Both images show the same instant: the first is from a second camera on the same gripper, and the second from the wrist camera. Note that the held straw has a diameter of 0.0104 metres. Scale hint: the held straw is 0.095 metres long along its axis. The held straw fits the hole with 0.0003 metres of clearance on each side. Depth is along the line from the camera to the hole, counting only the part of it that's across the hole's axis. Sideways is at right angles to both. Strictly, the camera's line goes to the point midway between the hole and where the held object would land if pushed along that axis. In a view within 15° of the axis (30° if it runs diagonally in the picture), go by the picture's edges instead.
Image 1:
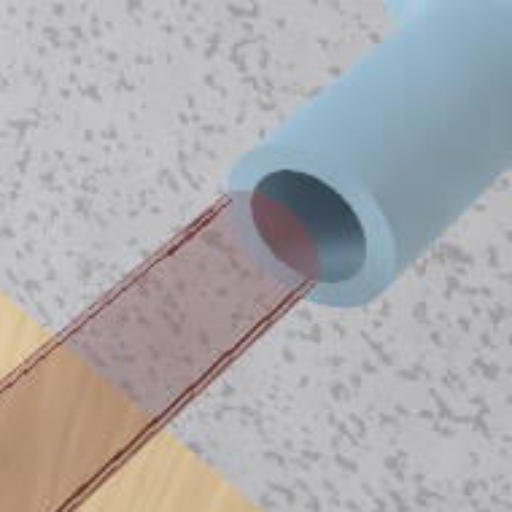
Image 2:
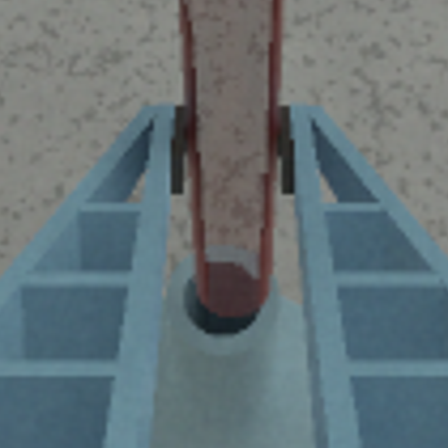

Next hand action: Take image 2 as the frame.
Move the held straw 1.5 mm left. Then guide it straight in.
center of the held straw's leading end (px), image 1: (264, 244)
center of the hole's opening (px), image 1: (307, 226)
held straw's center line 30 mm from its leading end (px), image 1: (36, 444)
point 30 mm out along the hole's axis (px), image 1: (93, 418)
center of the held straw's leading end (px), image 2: (233, 281)
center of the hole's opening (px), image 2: (222, 298)
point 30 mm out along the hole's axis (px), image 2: (221, 205)
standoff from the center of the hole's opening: 5.7 mm
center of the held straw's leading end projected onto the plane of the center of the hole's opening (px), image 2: (233, 297)
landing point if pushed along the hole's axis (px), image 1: (300, 211)
